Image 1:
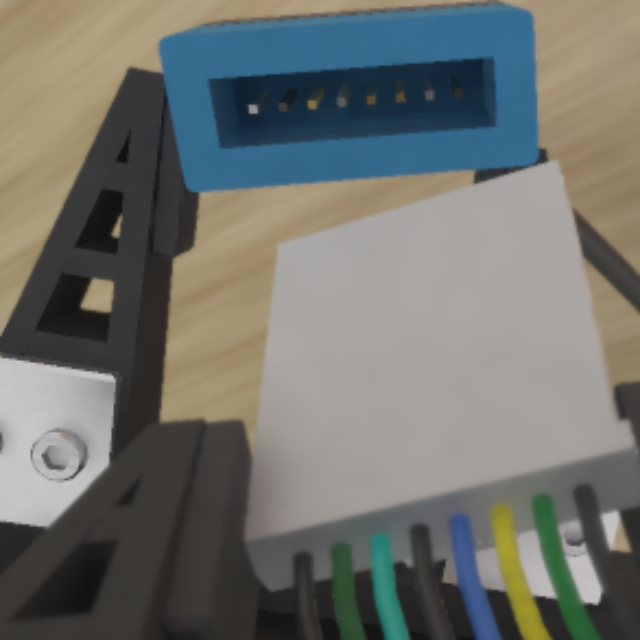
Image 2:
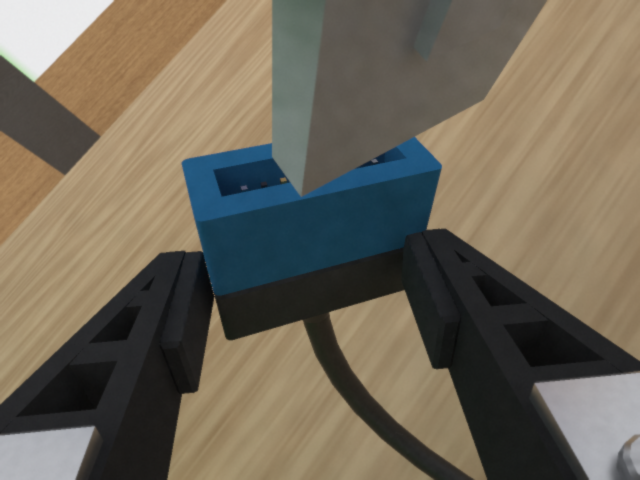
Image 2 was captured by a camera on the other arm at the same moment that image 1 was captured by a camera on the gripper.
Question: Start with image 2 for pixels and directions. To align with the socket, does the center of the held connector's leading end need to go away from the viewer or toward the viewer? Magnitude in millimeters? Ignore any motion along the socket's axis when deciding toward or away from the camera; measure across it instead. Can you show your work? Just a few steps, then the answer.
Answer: Leading end at [383, 128], socket at [311, 163]
Gap along the axis ≈ 8.7 mm
Pushed straight in, it lands at [375, 196]
Its miss has a component of 29.9 px toward the viewer
Scale that way ≈ 5.02 px/mm
Offset = 29.9 / 5.02 = 6.0 mm
Answer: 6.0 mm away
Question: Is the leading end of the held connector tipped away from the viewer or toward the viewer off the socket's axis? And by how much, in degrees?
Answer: 21° away
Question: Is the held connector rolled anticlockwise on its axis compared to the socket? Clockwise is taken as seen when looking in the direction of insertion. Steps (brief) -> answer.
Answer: Across its leading end, its midline runs from [369, 110] to [399, 146]
Matched to the socket, that would run from [374, 108] to [393, 148]
So it's rolled about 15° anticlockwise
Answer: Yes
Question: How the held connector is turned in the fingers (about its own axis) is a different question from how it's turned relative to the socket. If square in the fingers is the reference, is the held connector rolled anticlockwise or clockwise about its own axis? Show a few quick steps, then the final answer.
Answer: Across its leading end, its midline runs from [369, 110] to [399, 146]
Square in the fingers, that would run from [374, 108] to [393, 148]
So it's rolled about 16° anticlockwise
Answer: Anticlockwise
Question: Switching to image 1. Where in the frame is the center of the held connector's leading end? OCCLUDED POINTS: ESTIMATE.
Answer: [424, 225]
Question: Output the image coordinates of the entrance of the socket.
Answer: [355, 103]
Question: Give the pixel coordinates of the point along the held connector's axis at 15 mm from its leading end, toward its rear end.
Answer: [431, 356]
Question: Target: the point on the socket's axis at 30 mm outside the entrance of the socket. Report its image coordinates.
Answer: [339, 174]
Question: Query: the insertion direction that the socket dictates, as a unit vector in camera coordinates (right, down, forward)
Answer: [-0.08, -0.43, 0.90]
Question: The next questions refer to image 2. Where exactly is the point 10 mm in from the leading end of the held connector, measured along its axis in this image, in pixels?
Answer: [413, 47]
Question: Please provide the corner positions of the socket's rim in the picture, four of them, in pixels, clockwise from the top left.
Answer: [213, 169], [387, 136], [406, 158], [221, 196]
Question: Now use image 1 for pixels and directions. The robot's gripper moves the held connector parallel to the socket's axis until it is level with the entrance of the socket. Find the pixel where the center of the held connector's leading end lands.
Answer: [421, 200]
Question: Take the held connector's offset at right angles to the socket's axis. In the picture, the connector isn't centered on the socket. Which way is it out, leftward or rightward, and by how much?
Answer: Rightward, 5.3 mm
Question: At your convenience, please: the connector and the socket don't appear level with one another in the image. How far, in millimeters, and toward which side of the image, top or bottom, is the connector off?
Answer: Toward the bottom, 8.3 mm
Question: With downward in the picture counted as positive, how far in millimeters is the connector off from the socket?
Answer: +8.3 mm
